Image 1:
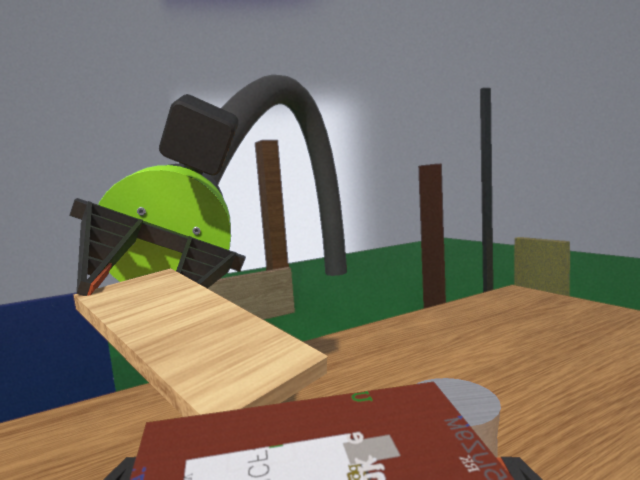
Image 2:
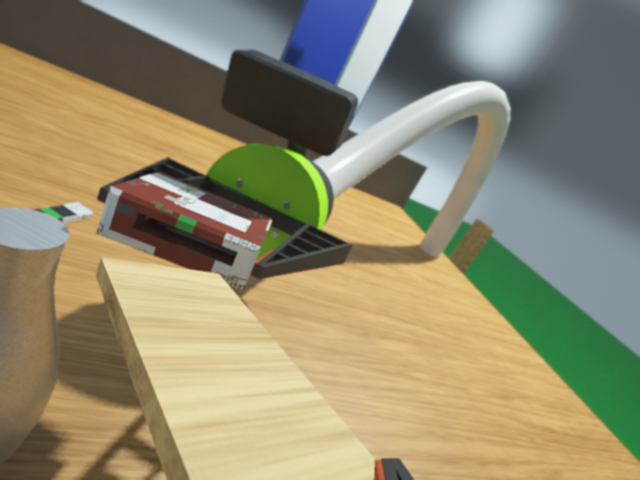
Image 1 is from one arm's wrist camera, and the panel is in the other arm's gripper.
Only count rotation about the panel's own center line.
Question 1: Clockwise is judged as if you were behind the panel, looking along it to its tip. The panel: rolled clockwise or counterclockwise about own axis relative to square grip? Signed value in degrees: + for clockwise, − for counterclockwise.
28

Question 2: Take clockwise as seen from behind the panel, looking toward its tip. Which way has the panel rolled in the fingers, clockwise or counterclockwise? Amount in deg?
clockwise, 28 degrees

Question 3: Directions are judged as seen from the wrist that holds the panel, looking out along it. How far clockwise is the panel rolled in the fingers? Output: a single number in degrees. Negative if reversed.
28

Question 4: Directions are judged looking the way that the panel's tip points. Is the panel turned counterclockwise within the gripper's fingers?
no
